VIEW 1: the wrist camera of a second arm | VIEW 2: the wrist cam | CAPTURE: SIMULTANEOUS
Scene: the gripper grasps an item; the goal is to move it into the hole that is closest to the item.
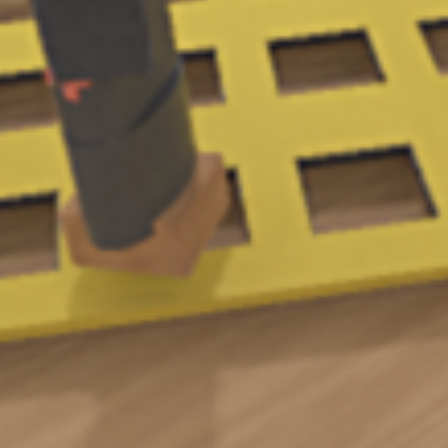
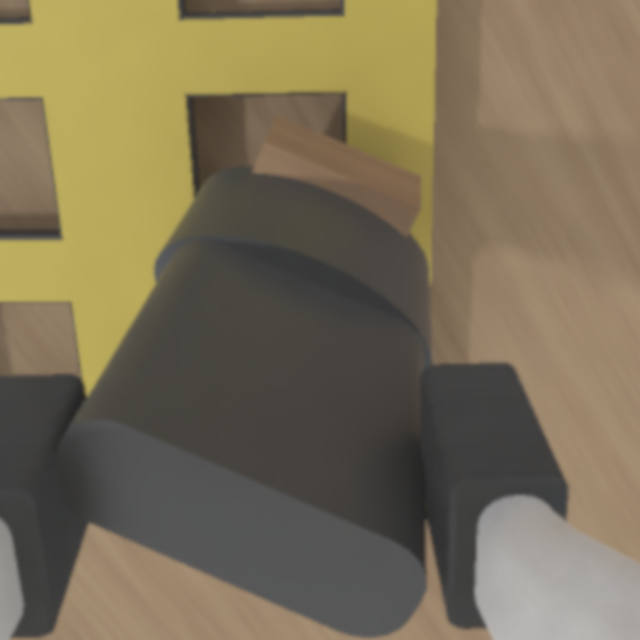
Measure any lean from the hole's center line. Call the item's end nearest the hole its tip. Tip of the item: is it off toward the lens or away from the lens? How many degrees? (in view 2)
Toward the lens, 2.1°
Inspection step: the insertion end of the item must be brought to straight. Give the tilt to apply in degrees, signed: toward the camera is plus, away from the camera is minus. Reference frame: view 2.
-2.1°
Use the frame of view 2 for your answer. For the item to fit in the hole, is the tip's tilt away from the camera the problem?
No
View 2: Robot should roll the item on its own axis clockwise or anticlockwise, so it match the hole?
anticlockwise
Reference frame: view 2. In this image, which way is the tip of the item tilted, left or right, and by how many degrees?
Right, 5.2 degrees
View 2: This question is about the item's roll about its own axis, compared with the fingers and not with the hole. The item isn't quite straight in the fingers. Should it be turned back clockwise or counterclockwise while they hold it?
It should be turned back counterclockwise, 23.1 degrees.
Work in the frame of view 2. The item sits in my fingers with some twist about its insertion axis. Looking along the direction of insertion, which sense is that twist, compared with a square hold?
Clockwise
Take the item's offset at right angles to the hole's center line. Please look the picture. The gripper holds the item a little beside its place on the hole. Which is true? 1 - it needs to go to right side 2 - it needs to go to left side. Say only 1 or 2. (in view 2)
2
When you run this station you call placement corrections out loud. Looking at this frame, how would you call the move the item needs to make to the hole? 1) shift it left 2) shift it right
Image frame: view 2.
1
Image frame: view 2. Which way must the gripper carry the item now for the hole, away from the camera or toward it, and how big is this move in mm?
Toward the camera, 5.1 mm.
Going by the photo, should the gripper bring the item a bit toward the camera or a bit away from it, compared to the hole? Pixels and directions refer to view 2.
A bit toward the camera, 5.1 mm.
